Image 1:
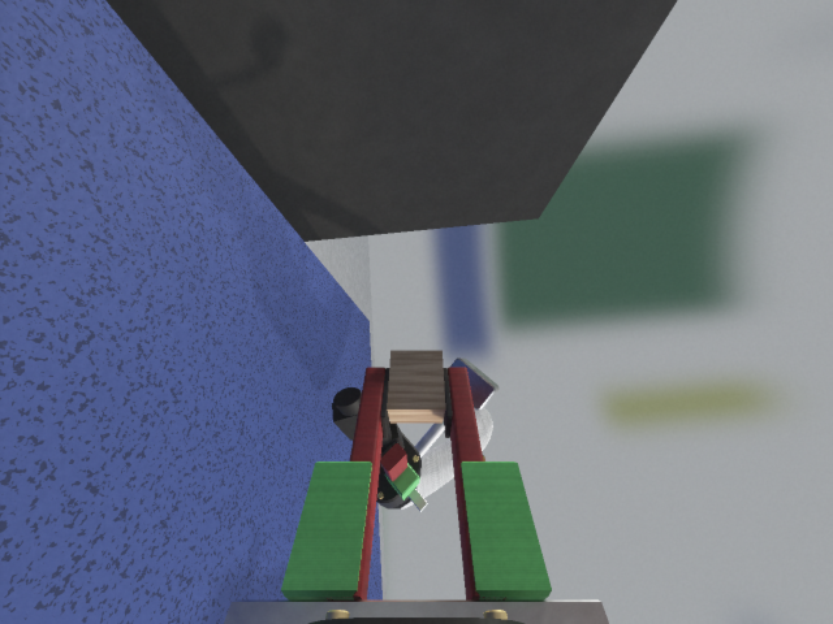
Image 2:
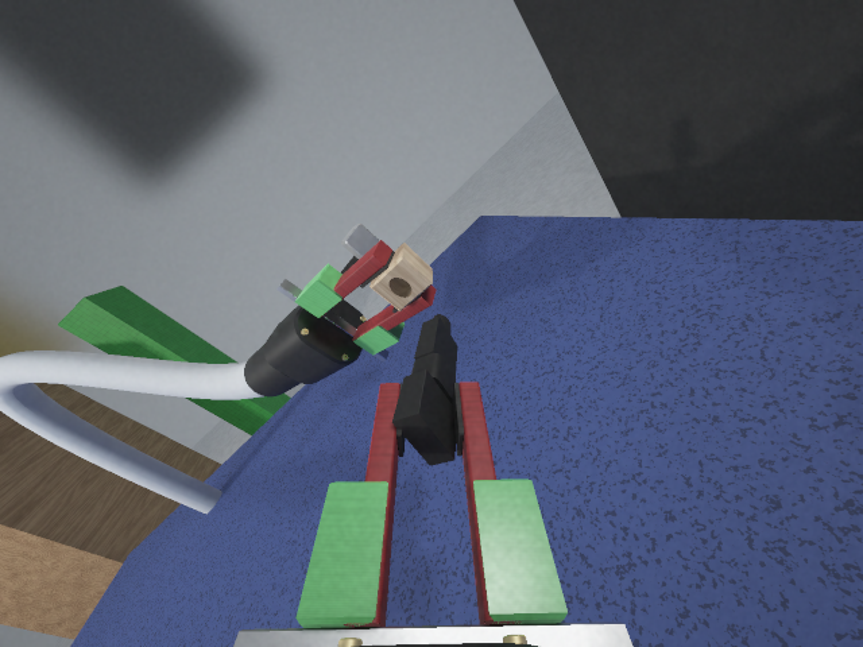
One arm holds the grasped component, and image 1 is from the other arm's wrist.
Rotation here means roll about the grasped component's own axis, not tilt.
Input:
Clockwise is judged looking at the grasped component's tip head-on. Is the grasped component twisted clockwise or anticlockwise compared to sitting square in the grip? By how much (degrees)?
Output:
Clockwise, 29°
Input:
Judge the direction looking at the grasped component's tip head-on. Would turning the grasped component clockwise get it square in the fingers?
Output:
No
